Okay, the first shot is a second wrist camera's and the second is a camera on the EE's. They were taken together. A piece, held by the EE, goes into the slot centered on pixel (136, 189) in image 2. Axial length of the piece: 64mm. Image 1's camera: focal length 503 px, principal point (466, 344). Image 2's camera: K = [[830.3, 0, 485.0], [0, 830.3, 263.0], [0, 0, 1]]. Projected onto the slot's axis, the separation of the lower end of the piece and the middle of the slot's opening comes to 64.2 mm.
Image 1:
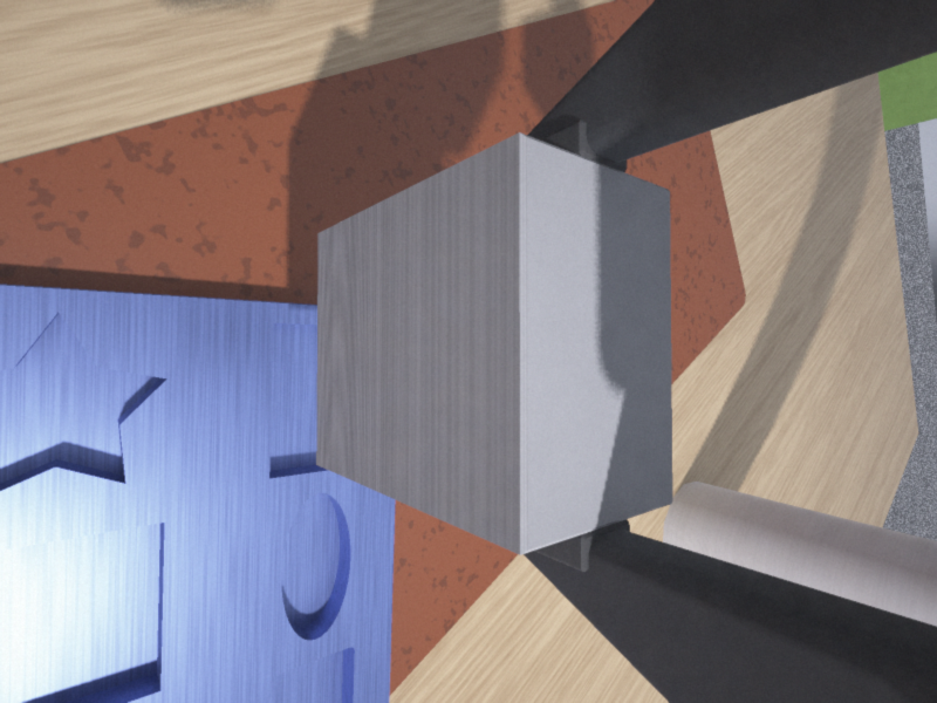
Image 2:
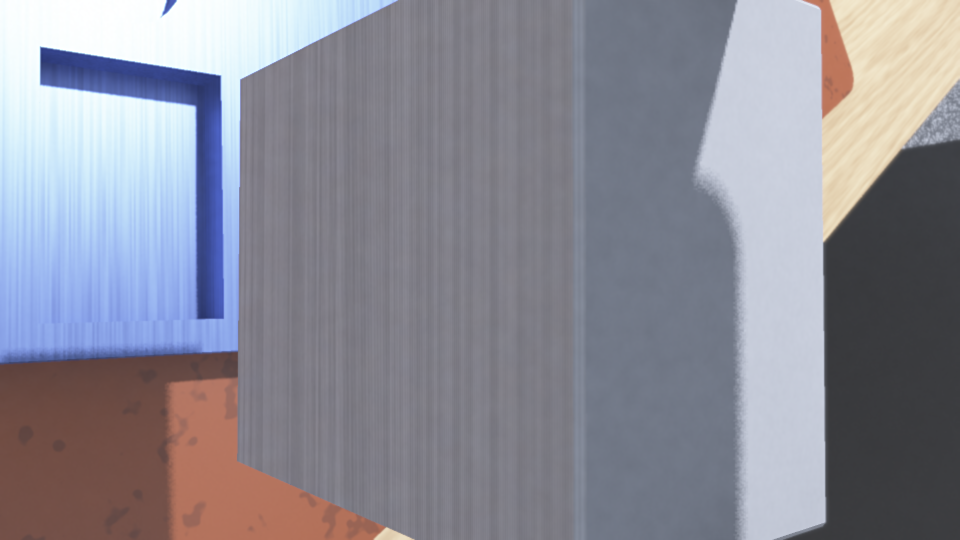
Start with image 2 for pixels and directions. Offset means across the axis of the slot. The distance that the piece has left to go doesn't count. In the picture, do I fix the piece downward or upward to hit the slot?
Fix it upward in the picture.

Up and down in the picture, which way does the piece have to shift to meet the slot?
Up

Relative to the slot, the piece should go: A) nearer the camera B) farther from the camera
A

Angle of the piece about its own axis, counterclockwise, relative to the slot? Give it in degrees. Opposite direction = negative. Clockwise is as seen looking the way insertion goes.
0

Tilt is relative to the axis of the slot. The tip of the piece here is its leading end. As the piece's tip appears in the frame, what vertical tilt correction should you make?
Tip tilted down

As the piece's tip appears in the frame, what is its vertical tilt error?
Tip tilted up

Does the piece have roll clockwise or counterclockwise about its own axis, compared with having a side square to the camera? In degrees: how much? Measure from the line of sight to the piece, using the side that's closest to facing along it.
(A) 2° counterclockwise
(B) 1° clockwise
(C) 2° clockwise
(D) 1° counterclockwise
C

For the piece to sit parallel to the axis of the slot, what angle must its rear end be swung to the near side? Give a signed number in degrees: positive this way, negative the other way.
-1
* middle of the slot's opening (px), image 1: (322, 398)
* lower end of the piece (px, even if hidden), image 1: (383, 349)
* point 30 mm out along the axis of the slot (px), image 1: (359, 410)
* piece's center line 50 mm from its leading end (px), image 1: (536, 345)
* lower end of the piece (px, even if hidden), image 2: (348, 270)
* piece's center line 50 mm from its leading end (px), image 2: (601, 264)
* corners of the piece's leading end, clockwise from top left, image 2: (242, 85), (439, 115), (438, 428), (240, 454)
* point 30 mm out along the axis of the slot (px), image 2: (189, 165)
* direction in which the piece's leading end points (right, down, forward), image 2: [-0.62, 0.02, 0.79]
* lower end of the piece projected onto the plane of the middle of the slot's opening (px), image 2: (192, 290)
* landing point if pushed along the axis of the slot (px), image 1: (293, 341)

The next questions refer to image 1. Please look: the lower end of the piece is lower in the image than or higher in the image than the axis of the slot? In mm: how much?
higher, 17 mm

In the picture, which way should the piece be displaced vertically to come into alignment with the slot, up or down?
Down
